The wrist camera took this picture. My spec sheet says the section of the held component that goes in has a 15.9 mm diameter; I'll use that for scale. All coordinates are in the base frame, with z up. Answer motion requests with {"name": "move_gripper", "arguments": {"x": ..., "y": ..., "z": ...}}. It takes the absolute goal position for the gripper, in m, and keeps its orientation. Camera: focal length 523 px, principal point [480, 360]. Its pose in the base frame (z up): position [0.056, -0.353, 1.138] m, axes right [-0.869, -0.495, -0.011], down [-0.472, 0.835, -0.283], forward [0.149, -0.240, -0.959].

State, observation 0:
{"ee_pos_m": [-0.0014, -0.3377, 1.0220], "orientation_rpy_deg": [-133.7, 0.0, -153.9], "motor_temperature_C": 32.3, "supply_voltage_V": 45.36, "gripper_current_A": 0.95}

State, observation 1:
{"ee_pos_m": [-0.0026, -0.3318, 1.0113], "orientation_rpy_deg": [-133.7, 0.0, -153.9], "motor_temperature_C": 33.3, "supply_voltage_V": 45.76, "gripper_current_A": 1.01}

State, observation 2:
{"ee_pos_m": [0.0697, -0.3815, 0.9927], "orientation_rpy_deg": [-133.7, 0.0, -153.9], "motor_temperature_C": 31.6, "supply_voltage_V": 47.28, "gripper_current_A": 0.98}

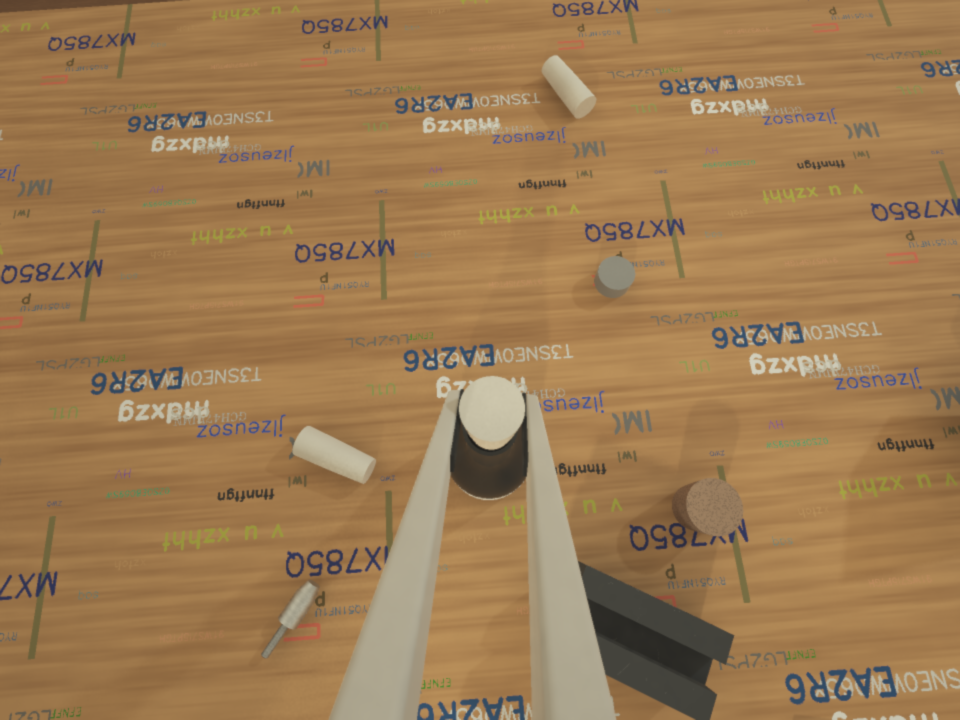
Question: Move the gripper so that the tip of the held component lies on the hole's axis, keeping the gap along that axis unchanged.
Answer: {"name": "move_gripper", "arguments": {"x": 0.0706, "y": -0.3826, "z": 0.9927}}

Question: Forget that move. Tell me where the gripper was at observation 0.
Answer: [-0.0014, -0.3377, 1.0220]

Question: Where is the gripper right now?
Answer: [0.0697, -0.3815, 0.9927]
